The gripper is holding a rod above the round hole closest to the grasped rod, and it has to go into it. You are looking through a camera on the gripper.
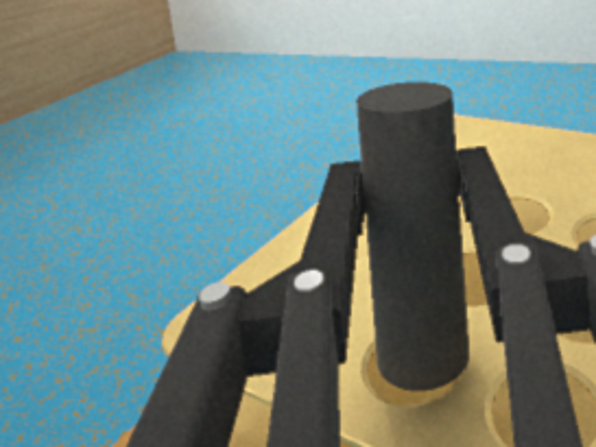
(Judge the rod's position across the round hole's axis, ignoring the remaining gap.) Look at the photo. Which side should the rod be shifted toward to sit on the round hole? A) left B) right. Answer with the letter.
A
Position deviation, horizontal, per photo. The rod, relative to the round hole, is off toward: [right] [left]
Right
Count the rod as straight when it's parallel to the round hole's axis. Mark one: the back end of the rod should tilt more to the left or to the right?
left
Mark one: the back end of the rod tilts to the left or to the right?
right
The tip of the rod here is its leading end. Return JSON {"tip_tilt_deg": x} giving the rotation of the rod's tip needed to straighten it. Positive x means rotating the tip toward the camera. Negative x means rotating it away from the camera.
{"tip_tilt_deg": -4}
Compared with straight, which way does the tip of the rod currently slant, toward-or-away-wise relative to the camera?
Toward the camera
